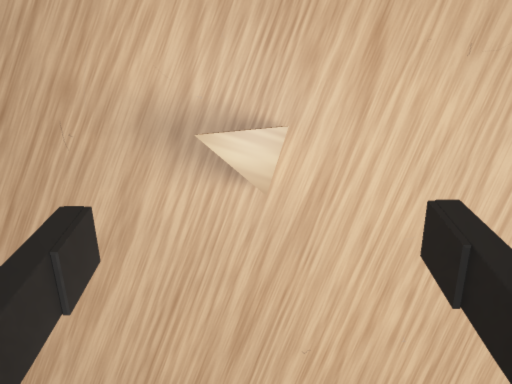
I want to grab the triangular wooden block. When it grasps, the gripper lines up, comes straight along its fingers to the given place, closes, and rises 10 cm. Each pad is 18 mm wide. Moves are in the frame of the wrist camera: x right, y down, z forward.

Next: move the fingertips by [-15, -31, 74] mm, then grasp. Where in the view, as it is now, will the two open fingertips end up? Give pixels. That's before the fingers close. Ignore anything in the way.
[118, 149] and [332, 145]

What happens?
It's held firmly, and lifts cleanly.

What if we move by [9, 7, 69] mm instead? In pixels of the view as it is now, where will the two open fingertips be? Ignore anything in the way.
[170, 236] and [389, 232]
